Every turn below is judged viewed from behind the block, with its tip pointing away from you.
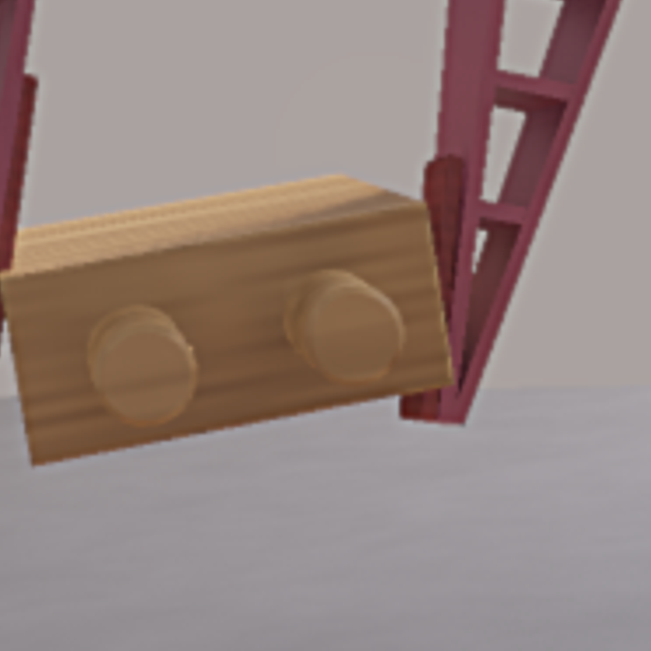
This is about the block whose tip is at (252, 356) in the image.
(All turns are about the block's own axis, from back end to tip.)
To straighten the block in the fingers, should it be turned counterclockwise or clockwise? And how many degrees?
Counterclockwise, 20 deg

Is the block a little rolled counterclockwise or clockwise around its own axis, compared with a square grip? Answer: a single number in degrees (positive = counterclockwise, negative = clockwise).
-20
